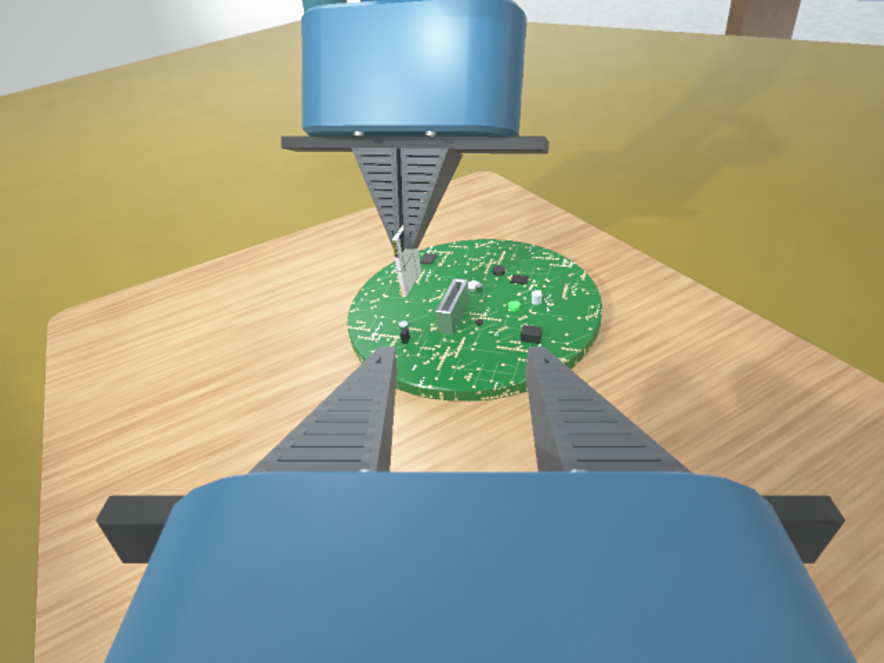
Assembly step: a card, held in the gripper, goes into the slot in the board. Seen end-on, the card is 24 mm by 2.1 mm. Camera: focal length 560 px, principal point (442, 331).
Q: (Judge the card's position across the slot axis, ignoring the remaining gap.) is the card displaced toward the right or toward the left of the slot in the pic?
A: toward the left
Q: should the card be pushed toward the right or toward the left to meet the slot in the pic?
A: toward the right
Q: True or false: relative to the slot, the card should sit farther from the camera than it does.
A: False
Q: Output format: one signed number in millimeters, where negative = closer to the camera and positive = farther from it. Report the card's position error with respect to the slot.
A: 6
